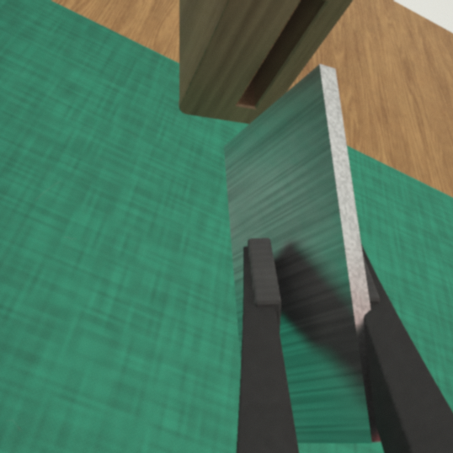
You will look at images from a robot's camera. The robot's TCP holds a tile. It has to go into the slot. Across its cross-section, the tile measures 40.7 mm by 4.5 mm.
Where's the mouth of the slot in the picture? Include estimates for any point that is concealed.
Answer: (276, 60)
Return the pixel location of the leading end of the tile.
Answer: (273, 111)
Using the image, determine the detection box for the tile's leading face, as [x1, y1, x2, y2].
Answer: [223, 63, 335, 148]
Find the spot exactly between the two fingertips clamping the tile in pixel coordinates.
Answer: (299, 259)
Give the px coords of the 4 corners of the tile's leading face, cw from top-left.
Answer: (223, 145), (319, 63), (335, 67), (237, 148)
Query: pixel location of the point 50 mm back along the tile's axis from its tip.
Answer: (294, 306)
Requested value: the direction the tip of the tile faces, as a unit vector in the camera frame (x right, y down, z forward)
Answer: [-0.05, -0.96, 0.29]
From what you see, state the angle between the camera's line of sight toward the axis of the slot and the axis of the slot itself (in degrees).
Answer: 51.8 degrees
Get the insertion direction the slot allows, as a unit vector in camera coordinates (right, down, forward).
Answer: [0.00, -0.94, 0.34]
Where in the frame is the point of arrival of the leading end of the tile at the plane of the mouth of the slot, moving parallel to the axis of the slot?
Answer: (270, 68)
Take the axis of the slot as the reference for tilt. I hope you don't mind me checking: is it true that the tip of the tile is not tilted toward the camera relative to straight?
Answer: No
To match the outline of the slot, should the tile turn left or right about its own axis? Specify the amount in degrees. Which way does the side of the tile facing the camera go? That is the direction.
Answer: Left, 11.7 degrees
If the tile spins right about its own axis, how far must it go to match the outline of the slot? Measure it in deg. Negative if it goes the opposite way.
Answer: -11.7
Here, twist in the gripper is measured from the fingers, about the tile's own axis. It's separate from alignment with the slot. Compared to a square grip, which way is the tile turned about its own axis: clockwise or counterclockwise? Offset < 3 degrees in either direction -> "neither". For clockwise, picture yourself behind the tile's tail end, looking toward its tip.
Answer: Clockwise
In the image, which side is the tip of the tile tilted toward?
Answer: Left
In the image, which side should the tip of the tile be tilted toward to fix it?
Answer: Right
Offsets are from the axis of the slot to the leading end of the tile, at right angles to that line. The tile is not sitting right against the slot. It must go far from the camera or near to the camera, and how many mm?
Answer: Near to the camera, by 2.8 mm.
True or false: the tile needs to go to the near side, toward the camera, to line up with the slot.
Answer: True
